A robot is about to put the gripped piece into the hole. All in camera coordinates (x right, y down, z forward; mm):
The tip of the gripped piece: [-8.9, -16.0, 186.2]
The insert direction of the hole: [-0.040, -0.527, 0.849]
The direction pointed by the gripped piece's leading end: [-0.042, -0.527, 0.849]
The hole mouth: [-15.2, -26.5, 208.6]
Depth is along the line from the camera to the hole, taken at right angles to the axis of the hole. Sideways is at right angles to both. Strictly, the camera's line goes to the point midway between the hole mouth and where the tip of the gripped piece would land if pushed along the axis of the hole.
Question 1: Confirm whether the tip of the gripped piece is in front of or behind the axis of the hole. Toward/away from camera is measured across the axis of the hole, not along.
In front
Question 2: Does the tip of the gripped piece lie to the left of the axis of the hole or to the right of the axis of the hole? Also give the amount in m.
Right, 0.0052 m
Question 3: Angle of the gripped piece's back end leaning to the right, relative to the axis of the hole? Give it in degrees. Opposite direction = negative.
0
